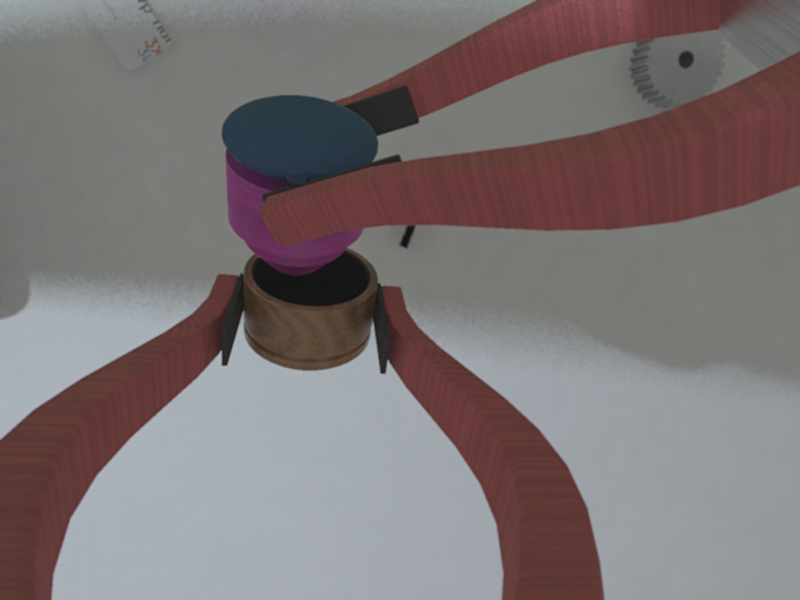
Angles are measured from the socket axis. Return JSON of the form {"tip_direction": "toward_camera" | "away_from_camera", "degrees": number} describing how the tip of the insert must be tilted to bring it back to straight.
{"tip_direction": "toward_camera", "degrees": 7.0}

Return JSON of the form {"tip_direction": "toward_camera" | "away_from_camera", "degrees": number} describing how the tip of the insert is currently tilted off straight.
{"tip_direction": "away_from_camera", "degrees": 7.0}

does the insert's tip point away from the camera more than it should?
yes

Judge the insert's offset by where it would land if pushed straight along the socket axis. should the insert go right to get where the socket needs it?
yes

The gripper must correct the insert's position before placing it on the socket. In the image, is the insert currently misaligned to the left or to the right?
To the left

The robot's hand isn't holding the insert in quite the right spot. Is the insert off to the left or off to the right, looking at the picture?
It's off to the left.

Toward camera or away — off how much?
5 mm away from the camera.

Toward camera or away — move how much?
5 mm toward the camera.
